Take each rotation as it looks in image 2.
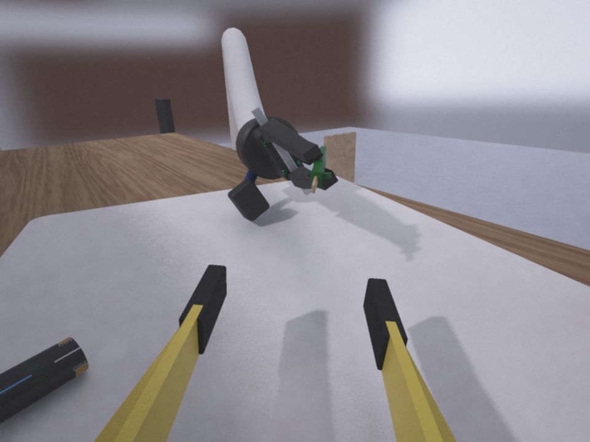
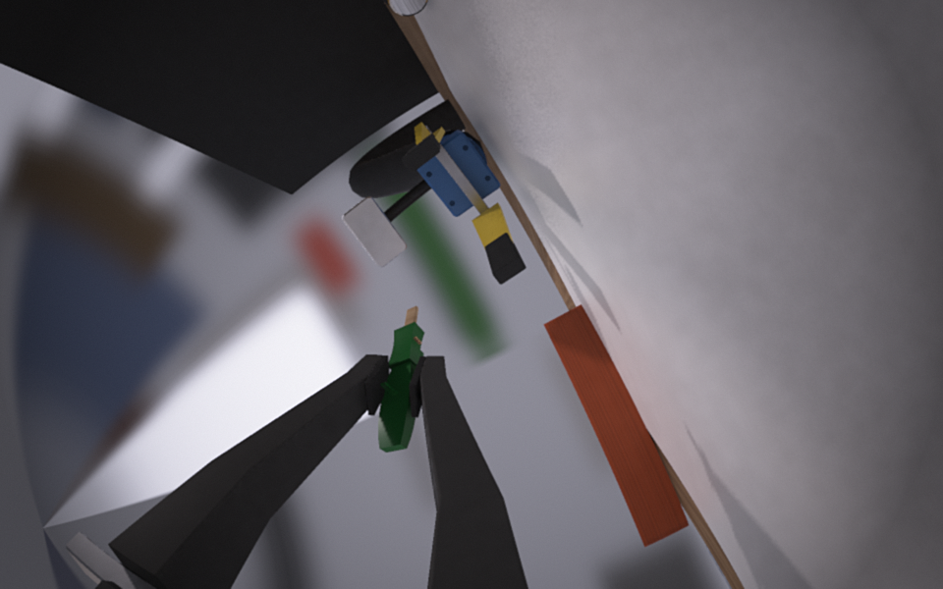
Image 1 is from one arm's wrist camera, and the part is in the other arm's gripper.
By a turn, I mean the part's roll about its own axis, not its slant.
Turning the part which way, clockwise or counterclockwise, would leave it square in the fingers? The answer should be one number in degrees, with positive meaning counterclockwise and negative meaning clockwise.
-29
